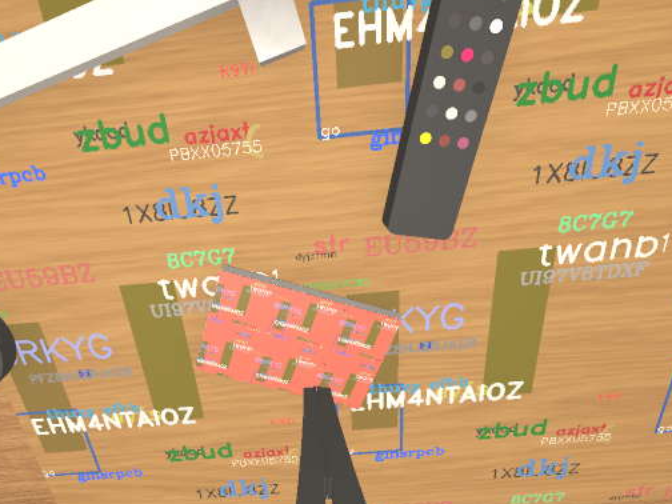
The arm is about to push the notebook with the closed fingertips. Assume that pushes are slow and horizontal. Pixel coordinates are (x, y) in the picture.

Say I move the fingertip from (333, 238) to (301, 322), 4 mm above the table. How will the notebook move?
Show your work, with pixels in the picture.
In the picture, it goes mostly down.
The center of mass is at (295, 341).
The push's line passes through the center of mass.
Pushing down, through the center of mass, slides it with almost no turn.
Answer: It slides along with almost no turn.
